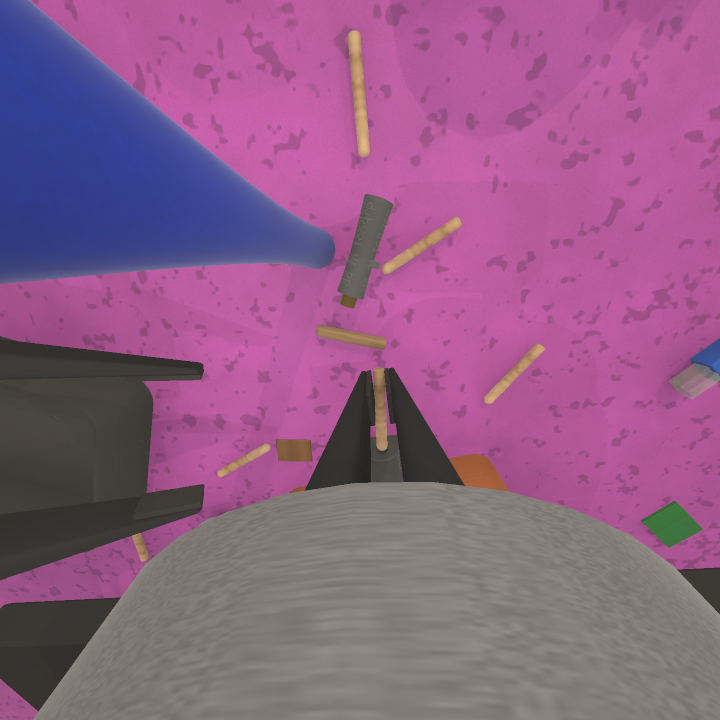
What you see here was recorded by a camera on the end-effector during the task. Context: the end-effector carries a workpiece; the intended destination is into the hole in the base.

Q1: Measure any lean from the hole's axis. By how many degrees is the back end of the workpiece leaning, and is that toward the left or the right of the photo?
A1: 5°, toward the right.

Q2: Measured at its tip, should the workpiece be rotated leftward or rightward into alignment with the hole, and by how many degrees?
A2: Rightward, 5°
